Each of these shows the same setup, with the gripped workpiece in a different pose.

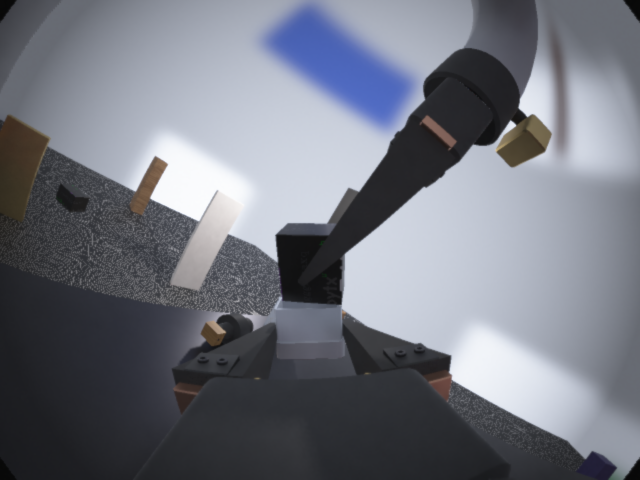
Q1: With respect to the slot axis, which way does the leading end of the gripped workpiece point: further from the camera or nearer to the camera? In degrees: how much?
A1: 16° further
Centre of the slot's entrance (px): (308, 301)
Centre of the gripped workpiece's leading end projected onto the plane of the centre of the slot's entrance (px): (315, 301)

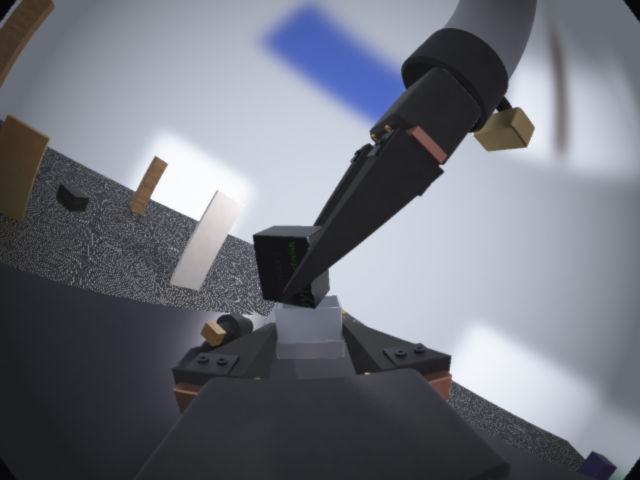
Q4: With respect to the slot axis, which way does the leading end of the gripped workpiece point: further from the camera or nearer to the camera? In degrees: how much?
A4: 14° further
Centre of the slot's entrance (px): (308, 301)
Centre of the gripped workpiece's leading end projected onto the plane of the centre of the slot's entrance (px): (297, 302)

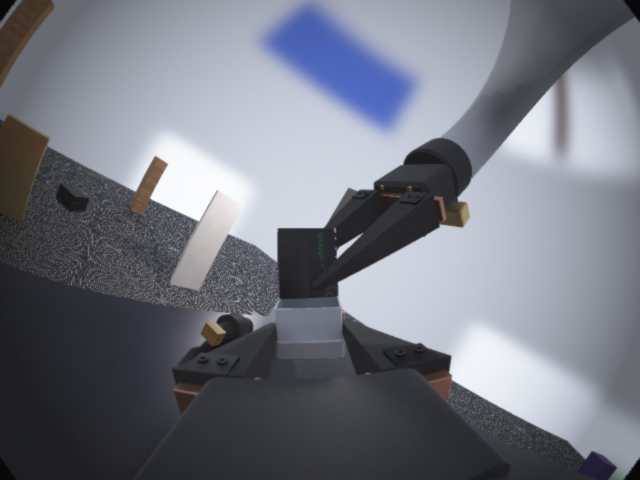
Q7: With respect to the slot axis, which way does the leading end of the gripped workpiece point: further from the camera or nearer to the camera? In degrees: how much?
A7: 10° nearer
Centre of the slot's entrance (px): (308, 301)
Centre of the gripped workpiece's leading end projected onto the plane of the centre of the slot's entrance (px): (306, 300)

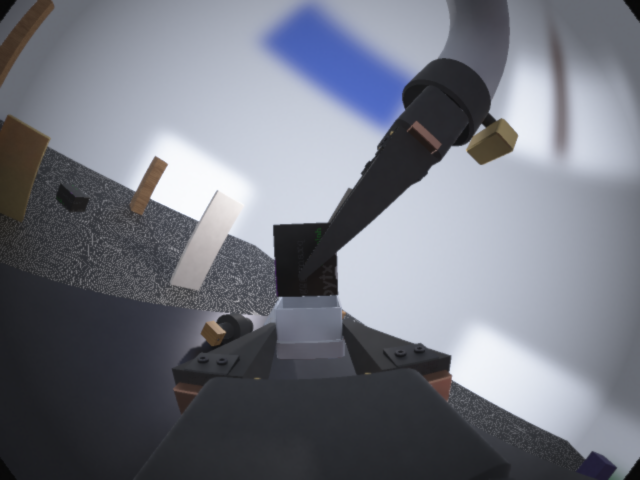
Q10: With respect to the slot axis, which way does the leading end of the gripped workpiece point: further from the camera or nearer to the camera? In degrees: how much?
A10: 0°
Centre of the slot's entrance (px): (308, 301)
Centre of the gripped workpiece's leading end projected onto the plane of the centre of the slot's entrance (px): (308, 301)

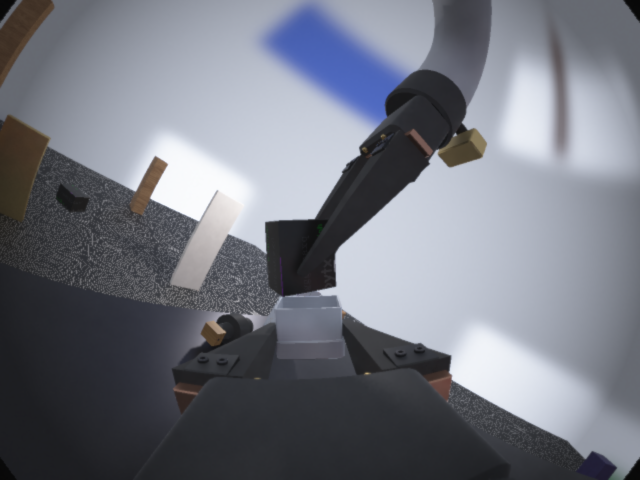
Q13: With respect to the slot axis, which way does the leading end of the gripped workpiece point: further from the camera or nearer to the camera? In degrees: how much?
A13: 2° further
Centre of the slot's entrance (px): (308, 301)
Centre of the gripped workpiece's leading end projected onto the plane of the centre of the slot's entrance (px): (302, 301)

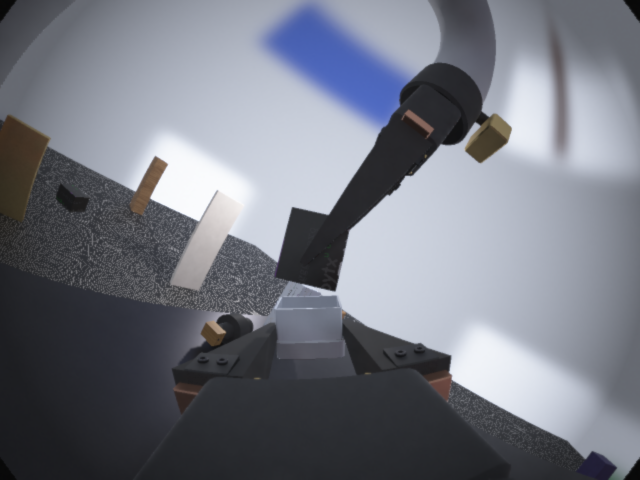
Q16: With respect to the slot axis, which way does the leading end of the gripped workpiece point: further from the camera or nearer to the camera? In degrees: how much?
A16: 8° nearer
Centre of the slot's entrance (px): (308, 301)
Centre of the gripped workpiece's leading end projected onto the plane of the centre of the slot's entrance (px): (307, 303)
